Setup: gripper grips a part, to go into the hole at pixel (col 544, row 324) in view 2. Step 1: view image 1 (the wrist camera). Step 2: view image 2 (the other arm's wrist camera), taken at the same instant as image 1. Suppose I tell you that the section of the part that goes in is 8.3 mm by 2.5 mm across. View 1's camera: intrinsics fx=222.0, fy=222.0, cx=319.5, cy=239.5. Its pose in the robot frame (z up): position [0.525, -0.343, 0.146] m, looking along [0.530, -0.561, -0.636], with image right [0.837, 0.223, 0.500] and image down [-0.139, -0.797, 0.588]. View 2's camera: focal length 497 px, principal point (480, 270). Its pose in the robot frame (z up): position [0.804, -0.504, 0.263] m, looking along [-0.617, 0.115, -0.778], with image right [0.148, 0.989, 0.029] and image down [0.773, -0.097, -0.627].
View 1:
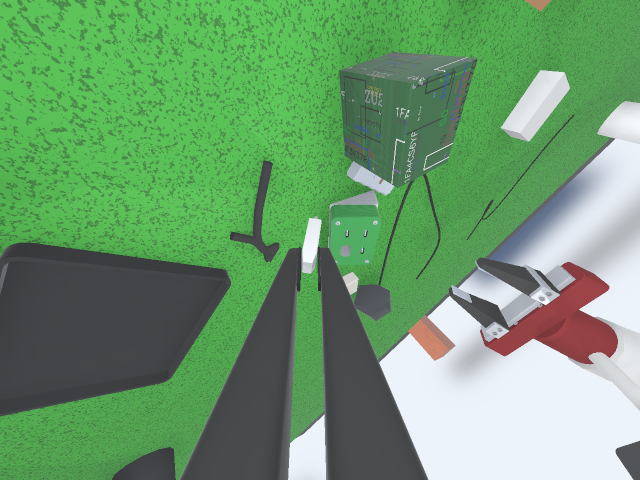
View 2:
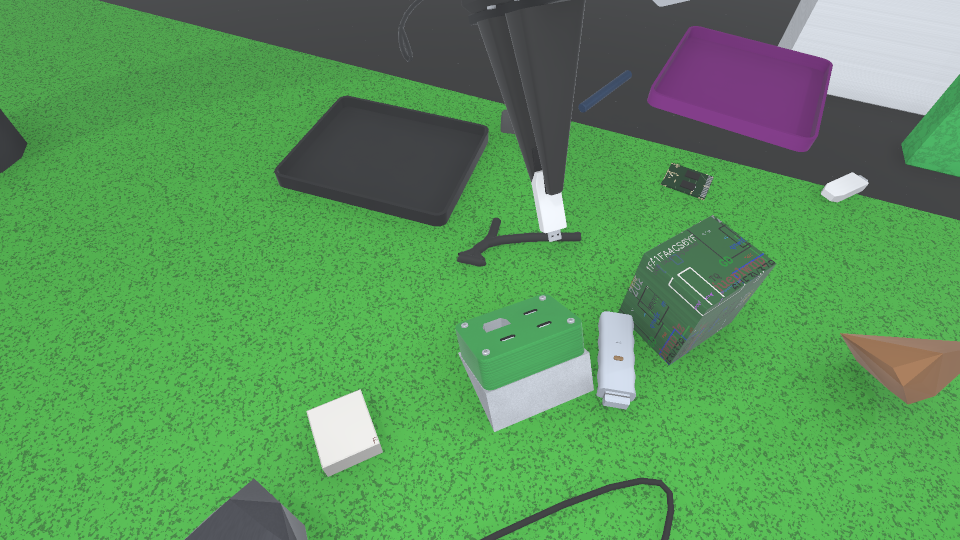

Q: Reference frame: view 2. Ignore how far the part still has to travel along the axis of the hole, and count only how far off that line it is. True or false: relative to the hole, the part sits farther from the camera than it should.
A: True
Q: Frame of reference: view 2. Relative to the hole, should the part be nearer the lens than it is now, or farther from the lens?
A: Nearer
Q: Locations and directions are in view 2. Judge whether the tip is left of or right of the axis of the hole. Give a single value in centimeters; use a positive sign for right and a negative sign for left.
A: +1.22
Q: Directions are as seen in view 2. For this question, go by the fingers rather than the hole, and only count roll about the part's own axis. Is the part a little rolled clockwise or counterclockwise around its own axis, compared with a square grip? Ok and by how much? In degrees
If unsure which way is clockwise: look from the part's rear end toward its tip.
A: Unclear from this view: probably between 19° clockwise and 10° counterclockwise. I'd look again from closer, or from another side.
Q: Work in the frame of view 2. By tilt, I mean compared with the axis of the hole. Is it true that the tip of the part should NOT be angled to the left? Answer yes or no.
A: no
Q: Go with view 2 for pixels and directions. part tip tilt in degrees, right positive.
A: 3
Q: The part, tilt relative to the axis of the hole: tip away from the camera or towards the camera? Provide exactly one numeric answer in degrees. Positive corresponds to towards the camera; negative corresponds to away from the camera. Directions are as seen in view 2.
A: +6
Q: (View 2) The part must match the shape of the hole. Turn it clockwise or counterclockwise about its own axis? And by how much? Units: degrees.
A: Unclear from this view: probably between 6° clockwise and 23° counterclockwise. A closer look or another angle would help.
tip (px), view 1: (315, 220)
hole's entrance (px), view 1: (365, 233)
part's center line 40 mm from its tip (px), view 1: (307, 263)
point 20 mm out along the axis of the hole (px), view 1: (369, 249)
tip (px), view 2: (555, 240)
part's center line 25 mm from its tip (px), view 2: (548, 200)
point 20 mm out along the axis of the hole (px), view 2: (539, 291)
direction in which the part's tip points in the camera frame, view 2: [0.21, 0.93, 0.30]
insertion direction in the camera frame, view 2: [0.17, 0.90, 0.41]
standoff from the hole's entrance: 2.54 cm
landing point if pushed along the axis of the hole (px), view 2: (559, 276)
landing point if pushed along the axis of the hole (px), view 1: (315, 200)
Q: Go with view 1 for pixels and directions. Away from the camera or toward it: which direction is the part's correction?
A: Away from the camera.
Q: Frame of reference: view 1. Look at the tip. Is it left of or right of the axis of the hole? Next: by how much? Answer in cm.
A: left, 3.72 cm
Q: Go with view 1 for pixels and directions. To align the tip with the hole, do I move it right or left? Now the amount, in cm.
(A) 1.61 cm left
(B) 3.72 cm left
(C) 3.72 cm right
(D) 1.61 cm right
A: C
